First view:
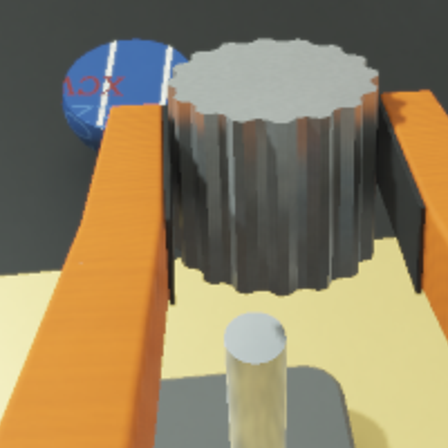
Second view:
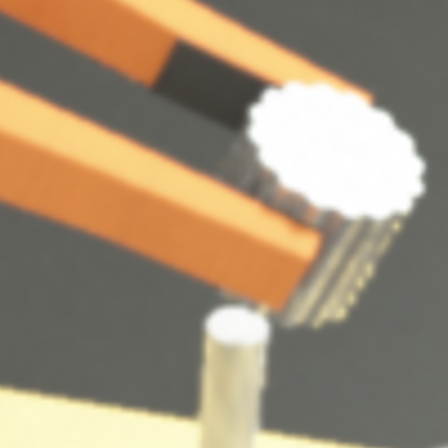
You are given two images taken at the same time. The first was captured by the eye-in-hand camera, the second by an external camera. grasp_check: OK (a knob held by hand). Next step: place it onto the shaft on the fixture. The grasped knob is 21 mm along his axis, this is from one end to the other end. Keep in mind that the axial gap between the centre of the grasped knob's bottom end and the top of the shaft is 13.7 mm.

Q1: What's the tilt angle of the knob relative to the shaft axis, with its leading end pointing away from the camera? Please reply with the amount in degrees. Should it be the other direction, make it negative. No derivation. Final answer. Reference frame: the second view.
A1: 5
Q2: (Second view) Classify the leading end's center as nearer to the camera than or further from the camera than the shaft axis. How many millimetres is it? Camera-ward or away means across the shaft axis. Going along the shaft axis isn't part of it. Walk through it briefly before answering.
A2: The second view: leading end at x=270, y=262, shaft at x=237, y=326
The first view: leading end at x=274, y=240, shaft at x=255, y=337
Let g be the gap along the axis, d the offset away from the second view's camera, and s the offset to the right in the second view
s ≈ 3.5 mm
In the second view it looks 8.9 mm out along the axis: 0.8 g + 0.6 d = 8.9
In the first view it looks 2.6 mm across the axis (right is positive): -0.98 d - 0.22 s = 2.6
Solving: g = 13.7 mm, d = -3.4 mm
Answer: Nearer, 3.4 mm
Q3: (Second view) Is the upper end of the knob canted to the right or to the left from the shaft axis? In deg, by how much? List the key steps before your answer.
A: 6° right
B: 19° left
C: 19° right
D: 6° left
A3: Leading end at x=270, y=262
20 mm back along its center line: x=333, y=156
If it were straight, that would be at x=282, y=137
The difference has a component of 51.6 px to the right
At about 7.86 px/mm, that's 51.6 / 7.86 = 6.6 mm
Its upper end leans asin(6.6 / 20) = 19° that way, so its leading end points to the left
Answer: C
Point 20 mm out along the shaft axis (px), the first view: x=252, y=234
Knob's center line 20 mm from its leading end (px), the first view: x=272, y=87
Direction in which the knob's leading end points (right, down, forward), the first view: [0.05, 0.91, 0.42]
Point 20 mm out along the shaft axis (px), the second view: x=248, y=205
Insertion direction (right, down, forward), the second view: [0.04, 0.78, 0.62]
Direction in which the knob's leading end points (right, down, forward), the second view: [-0.27, 0.66, 0.70]
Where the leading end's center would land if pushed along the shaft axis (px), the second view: x=262, y=344
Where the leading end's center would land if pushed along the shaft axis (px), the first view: x=275, y=309
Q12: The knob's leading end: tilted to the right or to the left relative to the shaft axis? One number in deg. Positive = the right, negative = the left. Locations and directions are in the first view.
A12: 0
